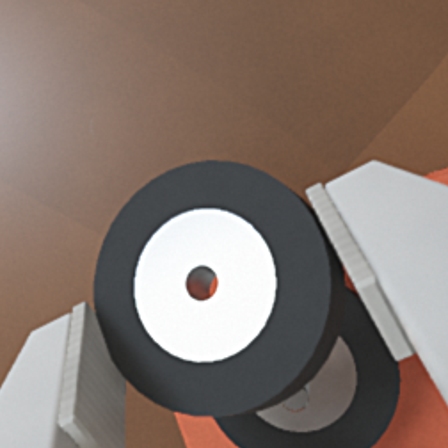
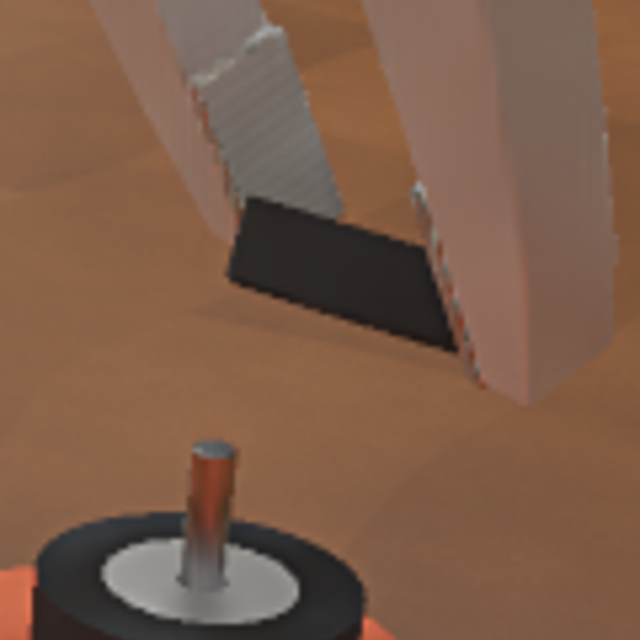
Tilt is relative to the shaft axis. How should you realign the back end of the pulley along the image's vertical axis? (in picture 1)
Tilt it down
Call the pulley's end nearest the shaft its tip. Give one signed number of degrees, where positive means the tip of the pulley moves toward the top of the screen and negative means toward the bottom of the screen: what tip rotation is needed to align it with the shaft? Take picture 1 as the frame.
13
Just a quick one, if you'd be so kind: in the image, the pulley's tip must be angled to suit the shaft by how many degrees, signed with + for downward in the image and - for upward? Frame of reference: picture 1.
-13°
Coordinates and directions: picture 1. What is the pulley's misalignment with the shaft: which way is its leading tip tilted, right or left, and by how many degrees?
Right, 15 degrees
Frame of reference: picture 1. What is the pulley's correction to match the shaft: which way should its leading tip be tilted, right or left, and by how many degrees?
Left, 15 degrees
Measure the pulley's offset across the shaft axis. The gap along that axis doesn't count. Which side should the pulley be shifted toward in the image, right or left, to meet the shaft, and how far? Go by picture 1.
Right, 9 mm
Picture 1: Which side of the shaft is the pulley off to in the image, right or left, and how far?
Left, 9 mm
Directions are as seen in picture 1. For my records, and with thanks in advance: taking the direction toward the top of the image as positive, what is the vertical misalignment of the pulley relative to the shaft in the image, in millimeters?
+18 mm
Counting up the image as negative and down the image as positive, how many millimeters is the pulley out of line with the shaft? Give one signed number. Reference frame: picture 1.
-18 mm
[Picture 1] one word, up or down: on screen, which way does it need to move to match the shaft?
down
